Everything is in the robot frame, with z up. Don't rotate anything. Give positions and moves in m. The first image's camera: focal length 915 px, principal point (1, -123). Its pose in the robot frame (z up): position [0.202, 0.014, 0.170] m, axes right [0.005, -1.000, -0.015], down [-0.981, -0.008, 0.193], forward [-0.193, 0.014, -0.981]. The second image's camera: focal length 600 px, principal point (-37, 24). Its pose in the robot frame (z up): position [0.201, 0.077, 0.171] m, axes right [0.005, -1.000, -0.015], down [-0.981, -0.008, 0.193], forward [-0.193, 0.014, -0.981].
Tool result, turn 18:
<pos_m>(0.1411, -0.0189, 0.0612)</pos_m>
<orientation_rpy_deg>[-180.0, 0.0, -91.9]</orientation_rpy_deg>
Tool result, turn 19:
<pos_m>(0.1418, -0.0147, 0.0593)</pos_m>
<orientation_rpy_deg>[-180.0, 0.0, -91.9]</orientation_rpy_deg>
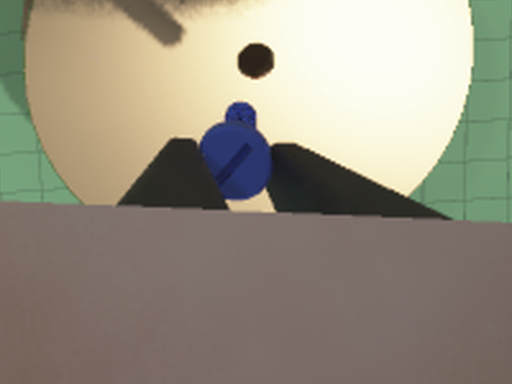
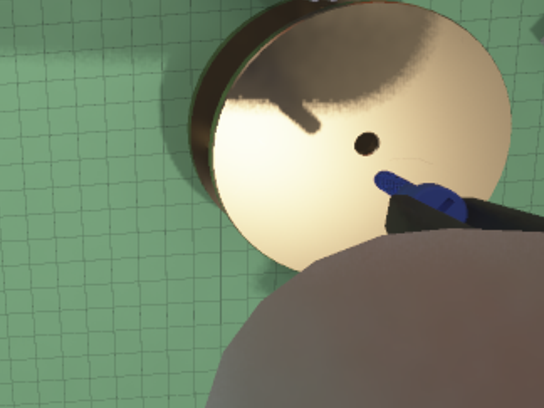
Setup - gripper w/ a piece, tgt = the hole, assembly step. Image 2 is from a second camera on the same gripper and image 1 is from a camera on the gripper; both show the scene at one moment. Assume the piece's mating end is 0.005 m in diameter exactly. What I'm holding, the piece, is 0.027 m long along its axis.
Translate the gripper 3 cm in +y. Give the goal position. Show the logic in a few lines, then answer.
Now at (0.1418, -0.0147, 0.0593)
Move by (0.0000, 0.0300, 0.0000)
x: 0.1418 + 0.0000 = 0.1418
y: -0.0147 + 0.0300 = 0.0153
z: 0.0593 + 0.0000 = 0.0593
So: (0.1418, 0.0153, 0.0593)
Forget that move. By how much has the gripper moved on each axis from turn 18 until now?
(0.0007, 0.0042, -0.0019)
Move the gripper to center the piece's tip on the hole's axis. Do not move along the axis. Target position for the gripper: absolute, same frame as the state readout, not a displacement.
(0.1438, -0.0214, 0.0593)
